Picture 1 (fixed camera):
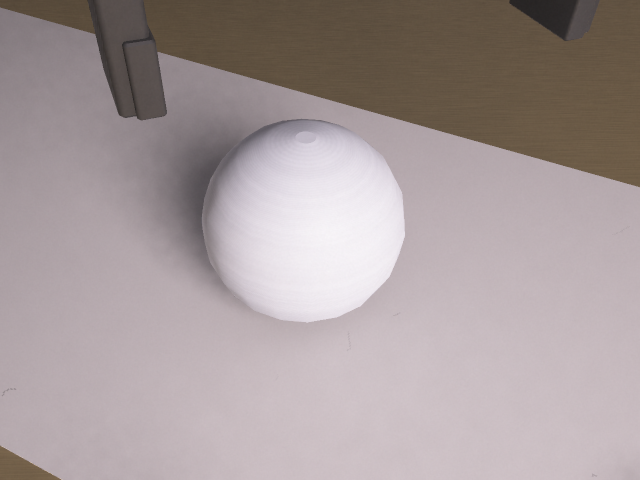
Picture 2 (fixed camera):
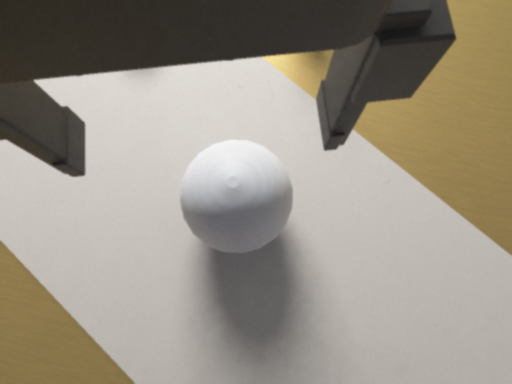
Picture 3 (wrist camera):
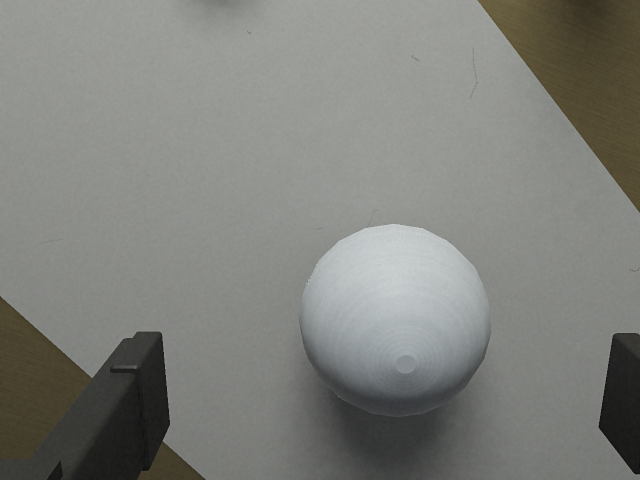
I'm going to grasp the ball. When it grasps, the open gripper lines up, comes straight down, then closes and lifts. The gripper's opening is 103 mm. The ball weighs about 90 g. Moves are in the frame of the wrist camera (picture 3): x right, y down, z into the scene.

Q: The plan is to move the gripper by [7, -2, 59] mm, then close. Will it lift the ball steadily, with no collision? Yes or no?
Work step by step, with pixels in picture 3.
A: Open fingertips: [233, 330] and [535, 331]
Their height above the table: 40 mm
Way in: clear.
The fingers overlap it by 26 mm from their tips.
Width at the pads: 63 mm
Once gripped, the pads press on it about 10° from head-on.
Weight: about 90 g
Center of mass: [393, 318], 2 mm horizontally from the middle of where it's gripped
The pads can hold that.
Answer: Yes

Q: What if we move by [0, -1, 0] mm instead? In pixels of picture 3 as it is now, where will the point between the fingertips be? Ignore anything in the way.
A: [384, 377]

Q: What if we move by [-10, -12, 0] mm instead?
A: [339, 331]
